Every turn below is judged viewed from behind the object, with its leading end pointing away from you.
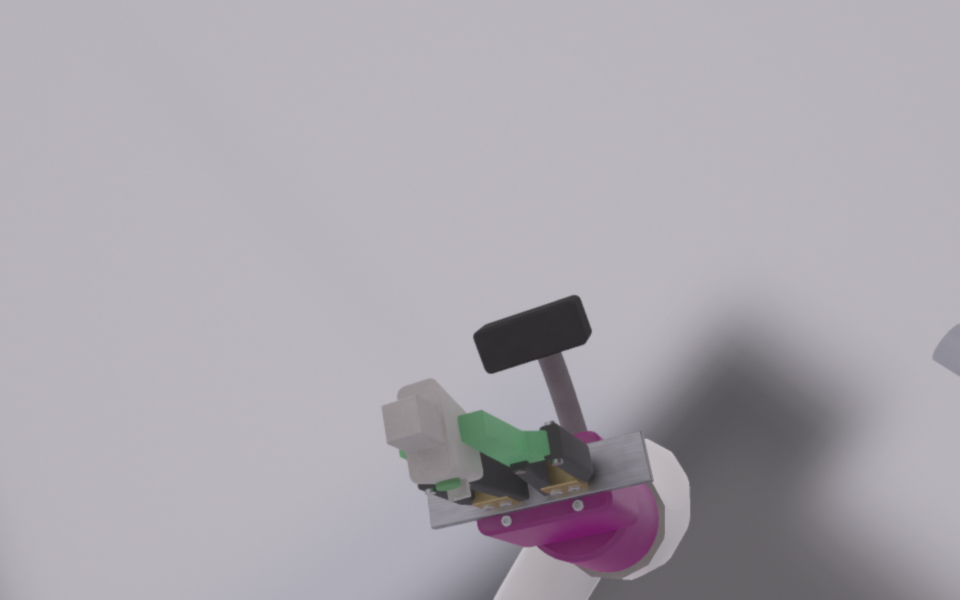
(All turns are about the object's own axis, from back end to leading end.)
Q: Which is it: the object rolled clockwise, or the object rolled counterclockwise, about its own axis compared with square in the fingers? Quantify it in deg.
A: Clockwise, 2.6°

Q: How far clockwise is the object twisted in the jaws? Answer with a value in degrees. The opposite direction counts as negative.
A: 2.6

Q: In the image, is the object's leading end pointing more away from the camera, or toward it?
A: Toward
